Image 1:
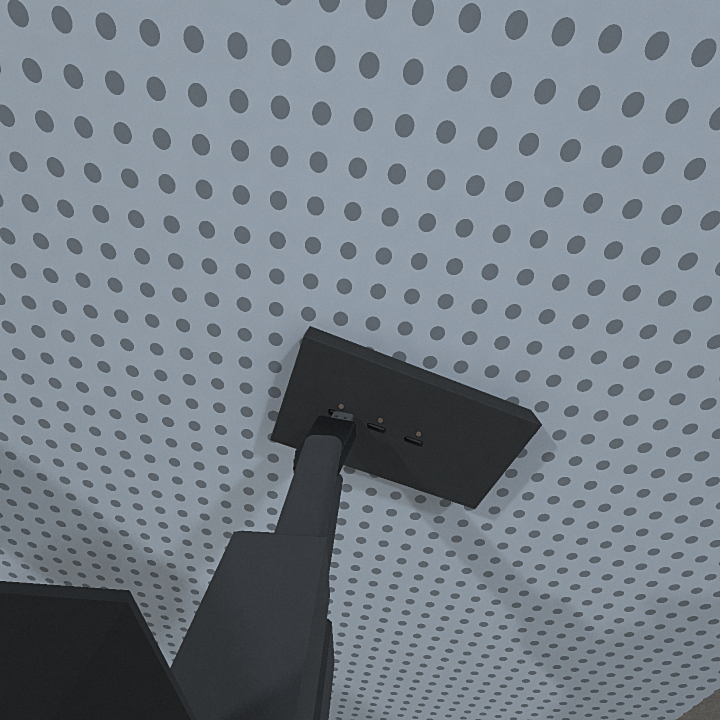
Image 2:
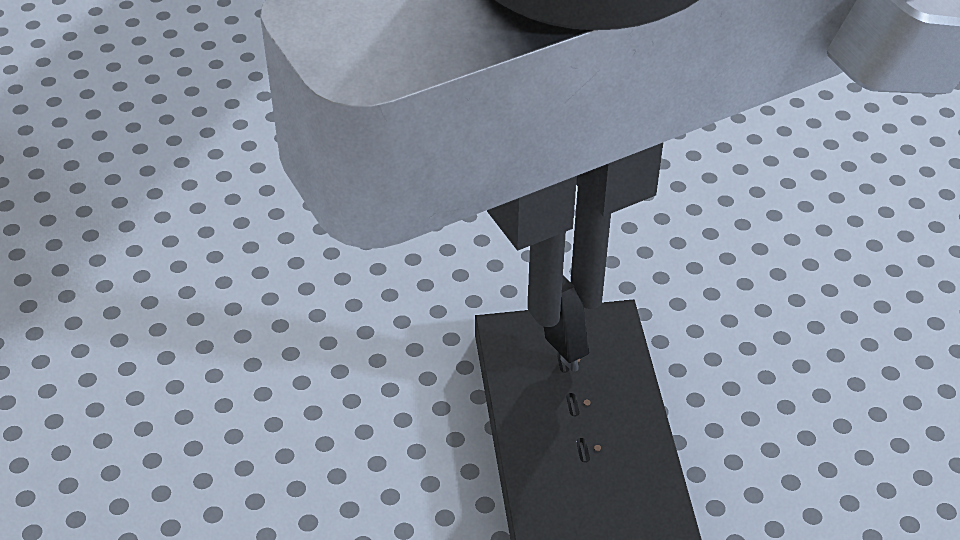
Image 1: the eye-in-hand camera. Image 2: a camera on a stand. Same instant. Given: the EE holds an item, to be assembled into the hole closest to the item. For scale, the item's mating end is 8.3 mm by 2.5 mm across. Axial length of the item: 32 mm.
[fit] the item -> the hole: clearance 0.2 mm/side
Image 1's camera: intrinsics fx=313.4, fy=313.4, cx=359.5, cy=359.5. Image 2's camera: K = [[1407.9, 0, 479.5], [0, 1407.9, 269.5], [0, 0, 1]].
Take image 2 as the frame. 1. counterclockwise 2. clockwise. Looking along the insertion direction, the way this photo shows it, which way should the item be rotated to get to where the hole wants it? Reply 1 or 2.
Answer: 2
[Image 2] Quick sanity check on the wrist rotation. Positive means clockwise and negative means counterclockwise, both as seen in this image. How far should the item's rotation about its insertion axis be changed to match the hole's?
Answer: 21°
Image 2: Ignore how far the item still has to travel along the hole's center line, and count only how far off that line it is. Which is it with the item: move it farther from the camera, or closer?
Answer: Move it farther from the camera, 1.7 mm.
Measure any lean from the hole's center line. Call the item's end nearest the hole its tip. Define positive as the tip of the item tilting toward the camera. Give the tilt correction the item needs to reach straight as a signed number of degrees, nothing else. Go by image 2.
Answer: -9
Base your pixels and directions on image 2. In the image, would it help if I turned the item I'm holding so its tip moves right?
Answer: No
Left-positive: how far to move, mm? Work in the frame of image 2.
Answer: 2.0 mm
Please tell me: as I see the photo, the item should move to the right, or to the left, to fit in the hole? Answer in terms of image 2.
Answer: To the left
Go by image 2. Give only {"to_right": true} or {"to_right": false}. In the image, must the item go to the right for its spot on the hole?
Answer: {"to_right": false}
